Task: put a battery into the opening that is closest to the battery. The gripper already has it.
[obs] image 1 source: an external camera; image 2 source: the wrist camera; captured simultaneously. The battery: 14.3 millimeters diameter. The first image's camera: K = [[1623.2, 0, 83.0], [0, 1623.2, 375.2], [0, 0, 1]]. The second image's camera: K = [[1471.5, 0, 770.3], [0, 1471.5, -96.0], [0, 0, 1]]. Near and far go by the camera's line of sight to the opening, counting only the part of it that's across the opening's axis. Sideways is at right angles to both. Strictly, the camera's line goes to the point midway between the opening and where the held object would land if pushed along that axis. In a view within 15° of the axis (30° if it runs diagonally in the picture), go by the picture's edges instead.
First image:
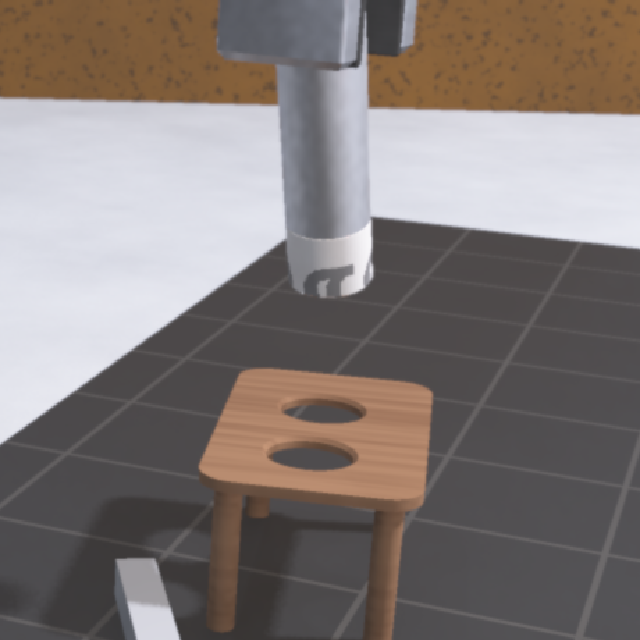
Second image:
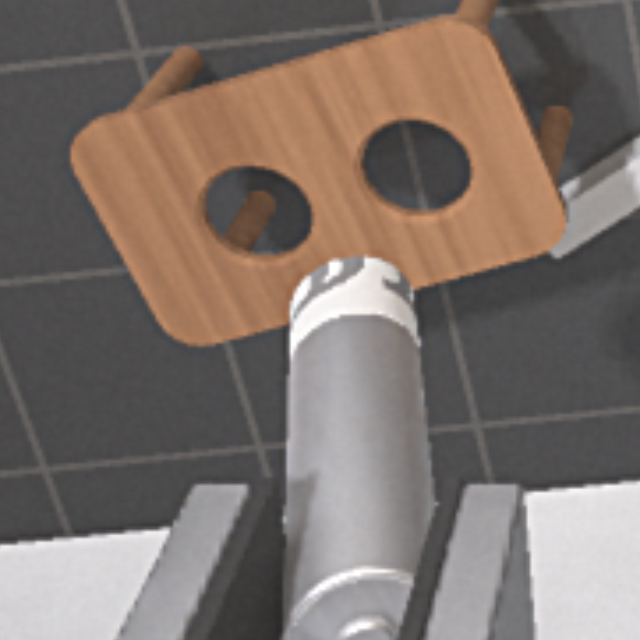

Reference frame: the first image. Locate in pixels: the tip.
(330, 278)
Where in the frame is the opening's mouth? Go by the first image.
(309, 452)
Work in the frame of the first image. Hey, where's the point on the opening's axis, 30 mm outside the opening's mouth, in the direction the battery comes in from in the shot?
(322, 291)
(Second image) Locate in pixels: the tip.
(353, 306)
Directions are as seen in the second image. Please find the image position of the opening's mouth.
(415, 171)
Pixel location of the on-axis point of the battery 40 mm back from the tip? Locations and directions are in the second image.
(362, 552)
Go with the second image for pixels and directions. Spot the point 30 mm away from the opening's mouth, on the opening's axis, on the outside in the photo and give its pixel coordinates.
(359, 301)
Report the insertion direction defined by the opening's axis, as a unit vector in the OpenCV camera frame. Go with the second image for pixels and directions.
[0.00, -0.36, 0.93]
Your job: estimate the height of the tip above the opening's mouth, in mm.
32.5 mm
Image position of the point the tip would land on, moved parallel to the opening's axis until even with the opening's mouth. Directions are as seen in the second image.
(414, 164)
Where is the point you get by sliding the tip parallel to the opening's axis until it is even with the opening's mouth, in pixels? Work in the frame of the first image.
(315, 454)
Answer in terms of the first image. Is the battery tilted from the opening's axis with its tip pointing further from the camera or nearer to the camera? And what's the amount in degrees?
Further, 15°
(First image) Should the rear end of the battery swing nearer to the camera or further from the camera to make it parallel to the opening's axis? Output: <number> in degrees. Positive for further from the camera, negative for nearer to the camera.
15
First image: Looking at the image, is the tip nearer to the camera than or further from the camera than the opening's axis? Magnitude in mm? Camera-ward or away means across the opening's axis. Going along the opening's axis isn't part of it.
Nearer, 0.4 mm
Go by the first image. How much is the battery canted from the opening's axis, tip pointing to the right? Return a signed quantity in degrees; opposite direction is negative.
6
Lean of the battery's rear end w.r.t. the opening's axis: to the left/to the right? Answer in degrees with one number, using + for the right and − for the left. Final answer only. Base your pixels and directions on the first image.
-6
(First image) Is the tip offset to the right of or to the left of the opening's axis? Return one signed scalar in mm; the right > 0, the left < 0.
1.1
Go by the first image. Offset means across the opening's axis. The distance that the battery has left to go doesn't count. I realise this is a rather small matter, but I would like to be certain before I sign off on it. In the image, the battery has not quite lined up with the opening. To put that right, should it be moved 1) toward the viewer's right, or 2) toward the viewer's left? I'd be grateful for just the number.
2
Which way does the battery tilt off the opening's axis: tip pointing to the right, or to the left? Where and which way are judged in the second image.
Left
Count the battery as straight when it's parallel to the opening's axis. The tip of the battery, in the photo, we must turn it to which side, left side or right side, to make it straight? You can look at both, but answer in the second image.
right
